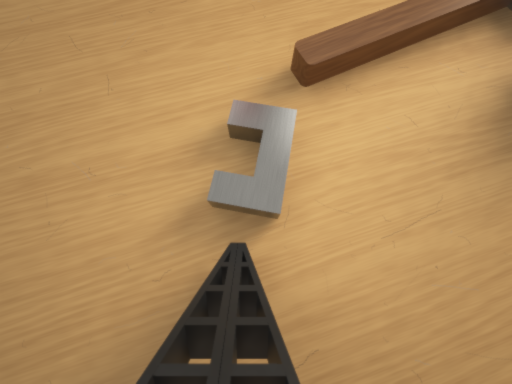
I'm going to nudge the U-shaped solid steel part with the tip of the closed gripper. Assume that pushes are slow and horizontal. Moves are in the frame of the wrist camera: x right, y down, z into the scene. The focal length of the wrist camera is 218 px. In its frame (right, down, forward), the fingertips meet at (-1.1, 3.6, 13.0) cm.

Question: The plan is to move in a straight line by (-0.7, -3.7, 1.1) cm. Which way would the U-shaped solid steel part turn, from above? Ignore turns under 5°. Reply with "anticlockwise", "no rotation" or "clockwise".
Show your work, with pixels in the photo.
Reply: The push goes from (238, 252) to (229, 189).
In the photo, it goes mostly up.
The center of mass is at (259, 158).
The push's line passes left of the center of mass.
Pushing up, left of the center of mass, turns it clockwise.
Answer: clockwise

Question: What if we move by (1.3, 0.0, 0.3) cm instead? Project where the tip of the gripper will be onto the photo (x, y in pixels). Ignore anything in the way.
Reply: (260, 250)

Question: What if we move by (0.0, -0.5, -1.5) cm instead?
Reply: (236, 249)
